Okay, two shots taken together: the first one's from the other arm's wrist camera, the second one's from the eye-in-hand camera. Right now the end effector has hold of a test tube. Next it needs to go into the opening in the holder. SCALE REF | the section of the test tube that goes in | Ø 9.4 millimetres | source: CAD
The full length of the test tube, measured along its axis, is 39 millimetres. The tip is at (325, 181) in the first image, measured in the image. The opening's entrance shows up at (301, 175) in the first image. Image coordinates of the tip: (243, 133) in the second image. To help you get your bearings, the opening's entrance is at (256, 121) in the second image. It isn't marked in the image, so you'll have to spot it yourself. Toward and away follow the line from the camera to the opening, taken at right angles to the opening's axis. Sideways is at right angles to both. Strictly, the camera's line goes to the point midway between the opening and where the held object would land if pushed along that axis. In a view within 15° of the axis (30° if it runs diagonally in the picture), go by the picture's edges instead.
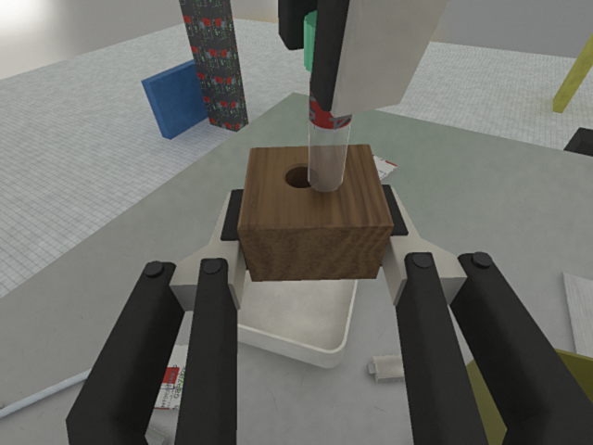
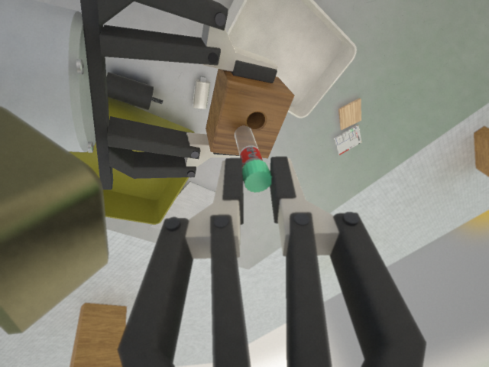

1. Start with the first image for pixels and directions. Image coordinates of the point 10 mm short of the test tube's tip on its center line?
(327, 151)
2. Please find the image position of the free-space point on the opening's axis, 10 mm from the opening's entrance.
(301, 146)
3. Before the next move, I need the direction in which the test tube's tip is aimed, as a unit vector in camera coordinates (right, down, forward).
[0.02, 0.62, 0.78]
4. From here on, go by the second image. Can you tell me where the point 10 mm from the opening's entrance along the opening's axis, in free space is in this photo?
(261, 131)
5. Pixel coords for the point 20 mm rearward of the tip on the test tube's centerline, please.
(250, 155)
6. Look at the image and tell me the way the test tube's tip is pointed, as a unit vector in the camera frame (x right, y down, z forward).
[-0.17, -0.67, 0.72]
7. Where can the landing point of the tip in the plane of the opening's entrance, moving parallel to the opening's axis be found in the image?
(241, 130)
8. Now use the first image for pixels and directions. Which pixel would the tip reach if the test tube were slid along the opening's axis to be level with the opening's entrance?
(324, 188)
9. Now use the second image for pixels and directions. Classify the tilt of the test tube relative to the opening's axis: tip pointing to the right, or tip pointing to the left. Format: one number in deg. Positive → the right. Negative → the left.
3
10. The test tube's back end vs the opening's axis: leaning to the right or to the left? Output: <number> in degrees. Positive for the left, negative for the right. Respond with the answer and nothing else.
3
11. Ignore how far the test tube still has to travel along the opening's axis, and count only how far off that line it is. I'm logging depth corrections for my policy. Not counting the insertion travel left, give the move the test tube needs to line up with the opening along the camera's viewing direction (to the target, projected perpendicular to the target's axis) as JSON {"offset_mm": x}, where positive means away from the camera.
{"offset_mm": -0.8}
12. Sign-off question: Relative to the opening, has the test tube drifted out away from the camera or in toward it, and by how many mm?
Out away from the camera, 0.8 mm
